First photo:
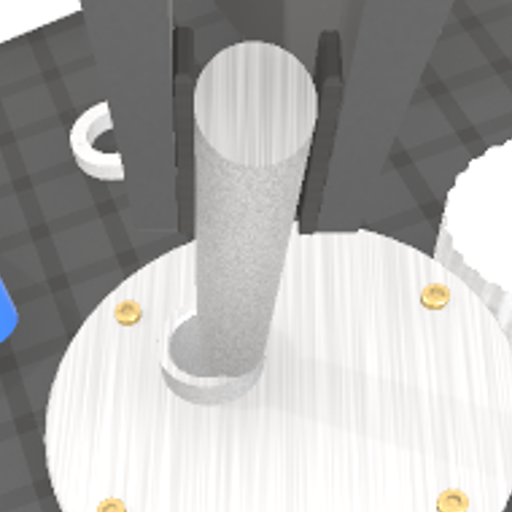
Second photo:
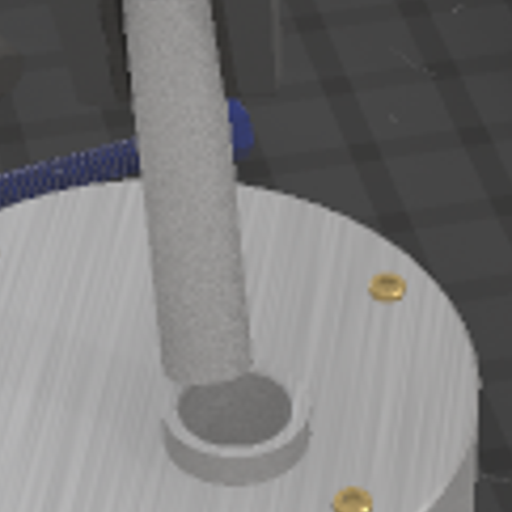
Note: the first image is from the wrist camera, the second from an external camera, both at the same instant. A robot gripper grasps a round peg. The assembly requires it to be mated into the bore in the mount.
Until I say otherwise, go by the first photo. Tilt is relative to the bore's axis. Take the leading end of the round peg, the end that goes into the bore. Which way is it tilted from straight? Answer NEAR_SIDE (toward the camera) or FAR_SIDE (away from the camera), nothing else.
FAR_SIDE

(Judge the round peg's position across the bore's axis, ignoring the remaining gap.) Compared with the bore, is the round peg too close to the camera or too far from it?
Too close

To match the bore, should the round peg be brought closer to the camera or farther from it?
Farther

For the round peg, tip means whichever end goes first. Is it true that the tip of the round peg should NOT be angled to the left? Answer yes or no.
yes

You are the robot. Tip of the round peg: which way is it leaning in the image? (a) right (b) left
b

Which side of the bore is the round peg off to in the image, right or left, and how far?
Right, 4 mm

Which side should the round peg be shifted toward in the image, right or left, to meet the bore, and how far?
Left, 4 mm
